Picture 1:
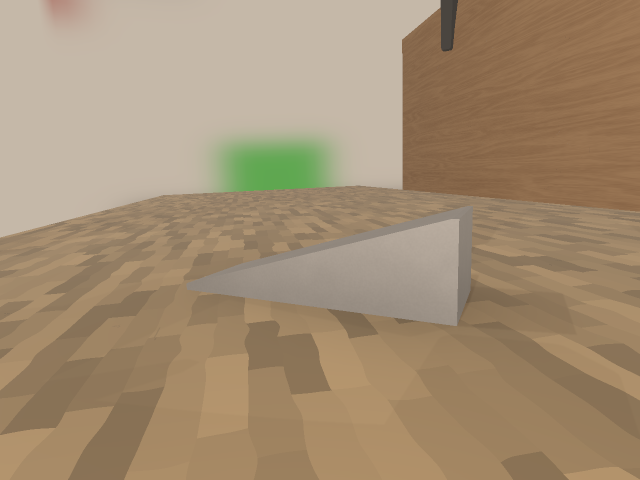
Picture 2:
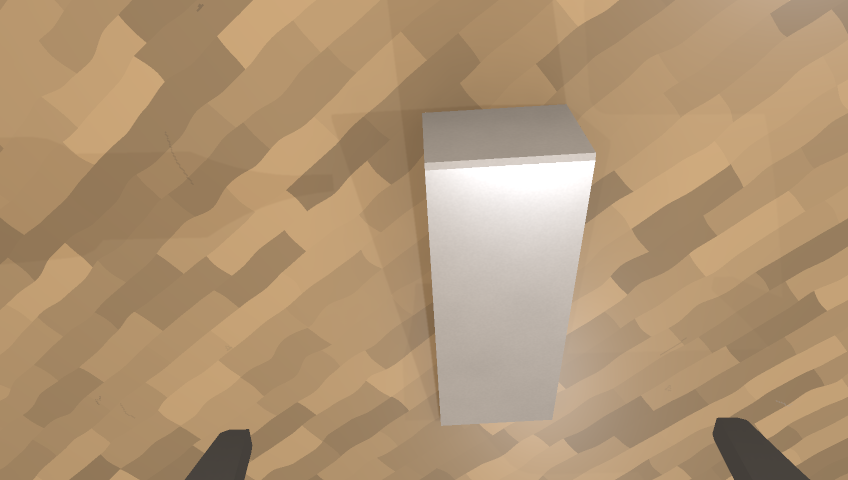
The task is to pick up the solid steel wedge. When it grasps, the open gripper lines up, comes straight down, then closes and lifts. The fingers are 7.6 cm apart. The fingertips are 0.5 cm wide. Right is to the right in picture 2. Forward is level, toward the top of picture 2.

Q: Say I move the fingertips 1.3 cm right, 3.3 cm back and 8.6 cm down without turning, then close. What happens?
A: It's held firmly, and lifts cleanly.
